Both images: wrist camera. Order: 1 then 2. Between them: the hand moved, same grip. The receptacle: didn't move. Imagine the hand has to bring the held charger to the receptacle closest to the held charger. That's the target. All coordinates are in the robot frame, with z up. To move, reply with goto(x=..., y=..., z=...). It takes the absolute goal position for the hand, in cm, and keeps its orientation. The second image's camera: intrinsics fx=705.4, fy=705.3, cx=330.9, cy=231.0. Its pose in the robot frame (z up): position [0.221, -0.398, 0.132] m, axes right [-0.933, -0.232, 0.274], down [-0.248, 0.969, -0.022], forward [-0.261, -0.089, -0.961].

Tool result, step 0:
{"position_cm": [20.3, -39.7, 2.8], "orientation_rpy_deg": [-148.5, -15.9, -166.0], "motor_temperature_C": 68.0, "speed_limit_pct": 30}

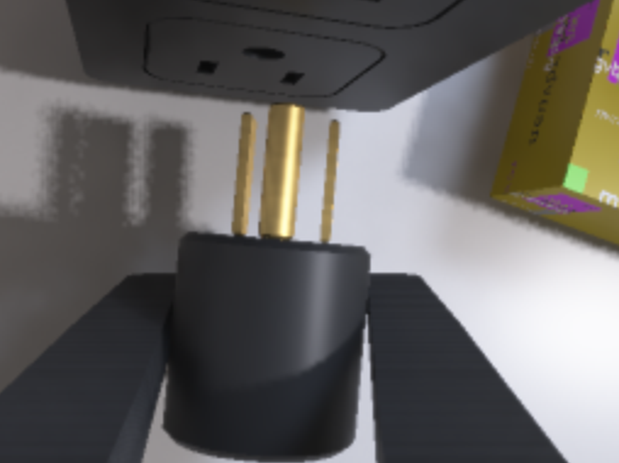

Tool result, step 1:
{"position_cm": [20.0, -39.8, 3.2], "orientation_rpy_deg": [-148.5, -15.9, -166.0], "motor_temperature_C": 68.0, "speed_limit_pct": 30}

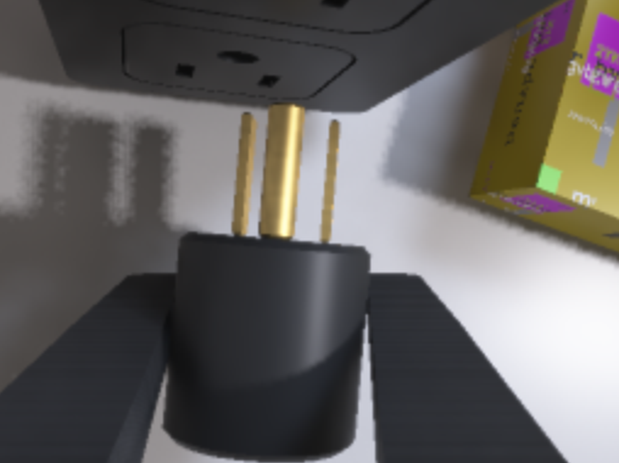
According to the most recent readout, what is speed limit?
30%

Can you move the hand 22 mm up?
goto(x=20.0, y=-39.8, z=5.4)

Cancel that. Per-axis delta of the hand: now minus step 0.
[-0.3, -0.1, 0.4]

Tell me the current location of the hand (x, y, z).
[20.0, -39.8, 3.2]
